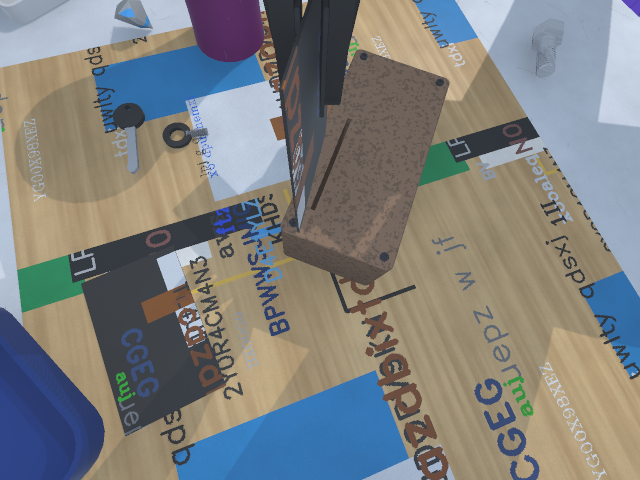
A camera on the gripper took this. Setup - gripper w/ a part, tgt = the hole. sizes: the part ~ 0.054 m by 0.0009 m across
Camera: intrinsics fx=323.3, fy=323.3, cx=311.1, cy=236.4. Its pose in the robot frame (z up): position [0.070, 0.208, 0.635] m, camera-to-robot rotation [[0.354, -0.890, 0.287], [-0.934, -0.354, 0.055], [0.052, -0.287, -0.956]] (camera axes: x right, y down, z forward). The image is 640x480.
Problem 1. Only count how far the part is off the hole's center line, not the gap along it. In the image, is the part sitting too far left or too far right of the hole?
Left
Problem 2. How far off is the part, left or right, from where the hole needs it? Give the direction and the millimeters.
7.9 mm left
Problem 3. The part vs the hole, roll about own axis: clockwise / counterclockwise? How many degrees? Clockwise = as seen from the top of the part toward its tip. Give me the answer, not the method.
counterclockwise, 7°
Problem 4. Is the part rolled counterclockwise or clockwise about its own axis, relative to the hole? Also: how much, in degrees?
counterclockwise, 7°
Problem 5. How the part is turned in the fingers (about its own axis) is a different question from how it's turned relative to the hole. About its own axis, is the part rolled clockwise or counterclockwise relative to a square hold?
clockwise
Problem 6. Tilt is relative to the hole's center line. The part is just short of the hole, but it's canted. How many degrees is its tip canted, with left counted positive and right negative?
-3°
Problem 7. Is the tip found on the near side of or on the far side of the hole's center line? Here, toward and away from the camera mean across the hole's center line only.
near side
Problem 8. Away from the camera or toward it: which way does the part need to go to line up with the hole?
away
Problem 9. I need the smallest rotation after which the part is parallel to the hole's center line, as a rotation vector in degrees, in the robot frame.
[3, 0, 0]
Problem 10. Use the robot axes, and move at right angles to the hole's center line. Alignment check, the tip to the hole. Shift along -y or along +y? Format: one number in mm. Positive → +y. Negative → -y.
-4.9
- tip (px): (312,179)
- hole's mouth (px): (332,161)
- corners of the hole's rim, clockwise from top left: (347,118), (351,119), (314,210), (310,208)
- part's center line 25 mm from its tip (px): (312,149)
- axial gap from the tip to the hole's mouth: 6.1 mm
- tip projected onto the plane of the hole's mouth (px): (311,185)
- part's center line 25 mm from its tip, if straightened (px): (315,151)
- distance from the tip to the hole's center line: 16.8 mm
